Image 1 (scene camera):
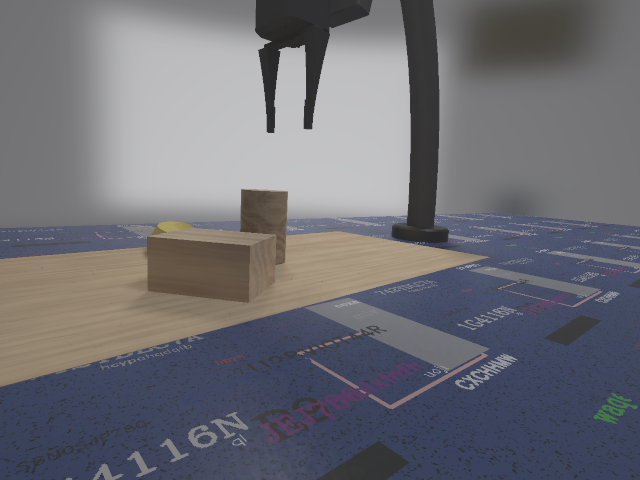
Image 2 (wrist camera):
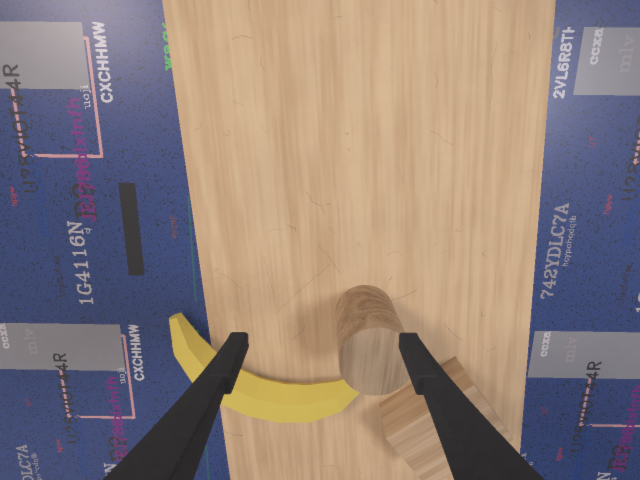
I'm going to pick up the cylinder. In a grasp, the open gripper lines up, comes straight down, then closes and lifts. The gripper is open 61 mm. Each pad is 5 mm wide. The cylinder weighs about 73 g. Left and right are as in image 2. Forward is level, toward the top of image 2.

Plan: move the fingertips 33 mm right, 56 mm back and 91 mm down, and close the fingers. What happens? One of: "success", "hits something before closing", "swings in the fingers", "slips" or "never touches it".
success

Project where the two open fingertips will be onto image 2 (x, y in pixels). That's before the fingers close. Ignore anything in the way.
(327, 347) and (417, 348)

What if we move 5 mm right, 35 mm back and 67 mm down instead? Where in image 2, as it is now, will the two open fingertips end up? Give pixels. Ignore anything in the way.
(280, 337) and (382, 337)
